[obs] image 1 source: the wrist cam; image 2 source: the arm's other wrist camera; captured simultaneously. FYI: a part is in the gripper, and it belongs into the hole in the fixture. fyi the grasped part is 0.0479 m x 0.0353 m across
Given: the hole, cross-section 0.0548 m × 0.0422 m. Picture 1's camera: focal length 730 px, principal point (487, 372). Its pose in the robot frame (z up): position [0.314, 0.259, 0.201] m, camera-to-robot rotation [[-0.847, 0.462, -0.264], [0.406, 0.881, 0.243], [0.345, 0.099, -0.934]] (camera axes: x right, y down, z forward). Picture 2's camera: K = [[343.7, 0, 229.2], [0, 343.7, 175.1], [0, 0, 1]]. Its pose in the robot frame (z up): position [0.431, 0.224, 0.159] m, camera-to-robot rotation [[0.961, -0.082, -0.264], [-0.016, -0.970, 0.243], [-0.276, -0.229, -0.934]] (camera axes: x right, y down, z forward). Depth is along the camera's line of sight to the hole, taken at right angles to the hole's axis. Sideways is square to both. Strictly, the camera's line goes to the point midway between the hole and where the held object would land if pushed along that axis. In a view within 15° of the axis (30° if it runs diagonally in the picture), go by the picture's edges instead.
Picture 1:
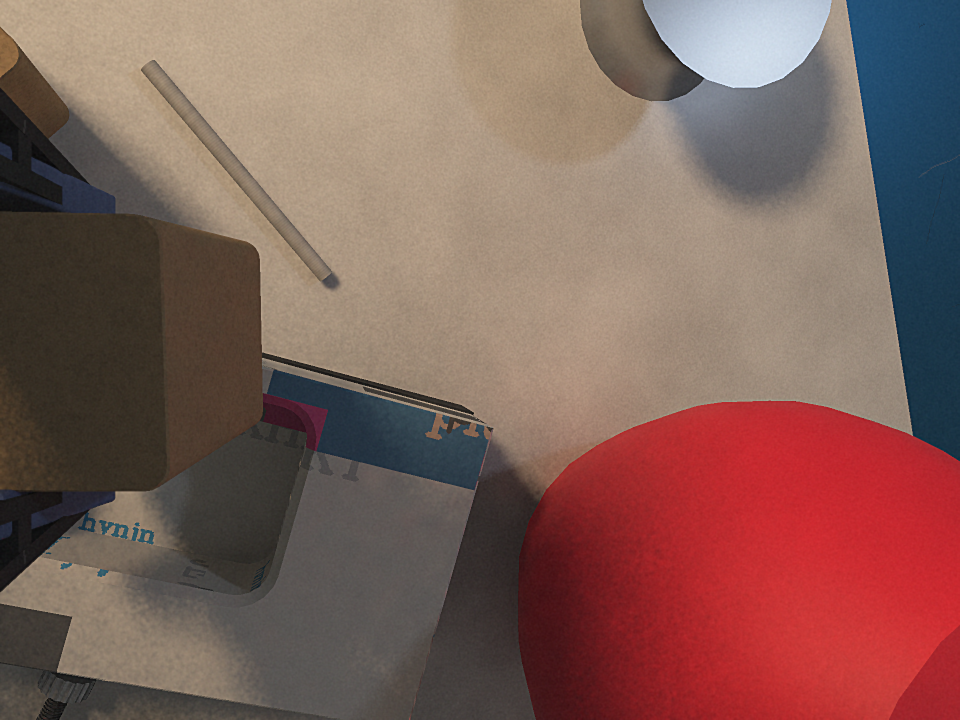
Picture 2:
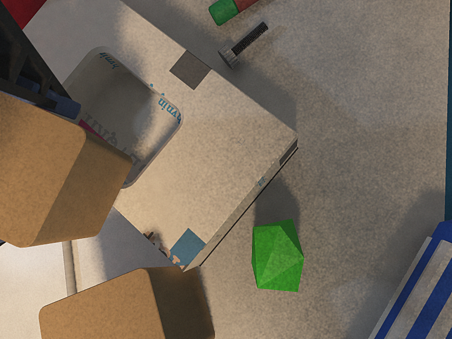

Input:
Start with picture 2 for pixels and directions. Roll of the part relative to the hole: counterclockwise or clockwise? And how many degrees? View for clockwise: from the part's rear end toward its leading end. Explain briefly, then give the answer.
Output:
Across its leading end, its midline runs from (41, 214) to (82, 134)
Matched to the hole, that would run from (31, 207) to (92, 140)
So it's rolled about 16° counterclockwise
Answer: 16° counterclockwise

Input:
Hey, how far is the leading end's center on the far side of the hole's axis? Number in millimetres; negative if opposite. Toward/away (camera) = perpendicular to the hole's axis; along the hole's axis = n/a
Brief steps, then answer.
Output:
Picture 2: leading end at (62, 173), hole at (110, 114)
Picture 1: leading end at (132, 334), hole at (155, 480)
Let g be the gap along the axis, d the offset away from picture 2's camera, and s the offset downward in picture 2
s ≈ 30.4 mm
In picture 2 it looks 3.4 mm out along the axis: 0.56 g + 0.82 d - 0.14 s = 3.4
In picture 1 it looks -15.4 mm out along the axis: 0.28 g - 0.73 d - 0.62 s = -15.4
Solving: g = 13.2 mm, d = 0.3 mm
Answer: 0.3

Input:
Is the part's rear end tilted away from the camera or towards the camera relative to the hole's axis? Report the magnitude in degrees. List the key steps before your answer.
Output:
If it were straight, the part would be seen about 37° from end-on
It's seen about 27° from end-on
Its rear end leans 37 - 27 = 10° towards the camera, so its leading end points away from the camera
Answer: 10° towards
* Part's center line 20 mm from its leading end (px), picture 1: (77, 341)
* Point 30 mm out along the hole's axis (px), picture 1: (114, 516)
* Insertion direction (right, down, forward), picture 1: [-0.21, -0.06, 0.98]
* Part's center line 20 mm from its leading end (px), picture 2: (34, 166)
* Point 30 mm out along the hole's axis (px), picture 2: (67, 88)
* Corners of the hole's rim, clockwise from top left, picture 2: (99, 44), (186, 114), (122, 191), (40, 115)
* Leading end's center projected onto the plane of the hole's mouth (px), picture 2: (81, 178)
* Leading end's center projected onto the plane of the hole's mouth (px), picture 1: (149, 333)
